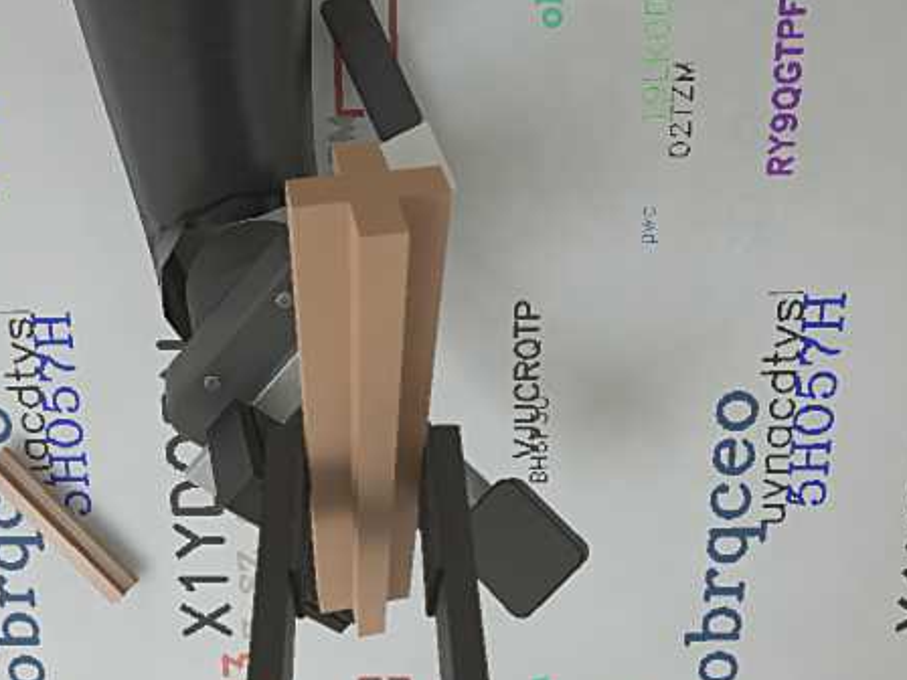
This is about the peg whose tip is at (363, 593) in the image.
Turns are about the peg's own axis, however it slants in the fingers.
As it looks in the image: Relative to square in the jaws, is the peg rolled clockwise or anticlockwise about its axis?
anticlockwise
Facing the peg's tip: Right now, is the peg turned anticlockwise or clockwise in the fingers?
clockwise
